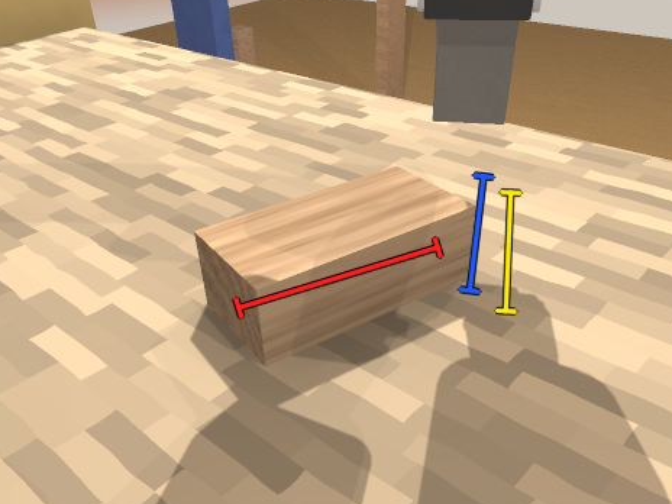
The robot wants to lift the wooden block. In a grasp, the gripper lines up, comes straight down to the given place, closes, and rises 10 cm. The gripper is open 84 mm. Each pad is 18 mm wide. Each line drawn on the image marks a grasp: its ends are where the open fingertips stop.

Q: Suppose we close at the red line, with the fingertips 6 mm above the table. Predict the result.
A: A finger hits the wooden block on the way in.
